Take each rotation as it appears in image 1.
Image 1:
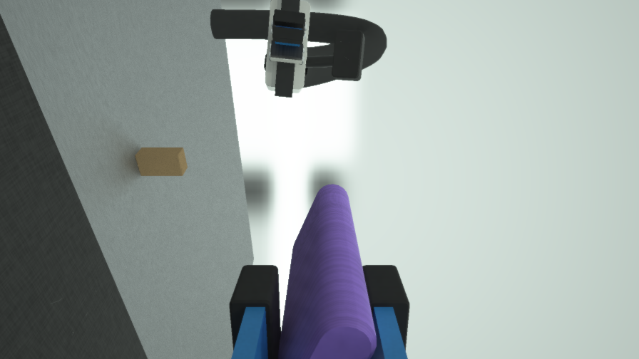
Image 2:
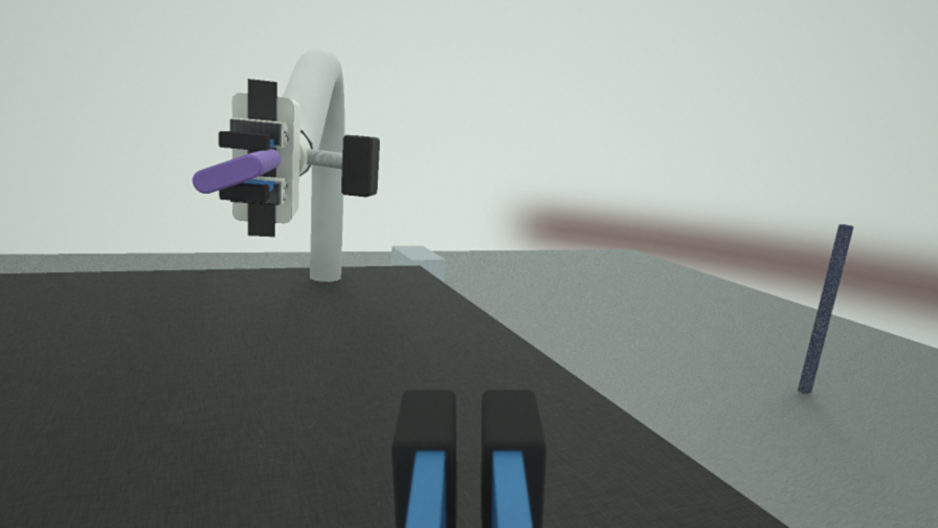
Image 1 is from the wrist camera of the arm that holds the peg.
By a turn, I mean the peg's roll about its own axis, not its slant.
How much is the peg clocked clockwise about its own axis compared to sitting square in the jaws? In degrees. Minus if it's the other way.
24
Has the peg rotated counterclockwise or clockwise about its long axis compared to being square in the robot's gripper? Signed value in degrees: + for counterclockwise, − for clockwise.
-24
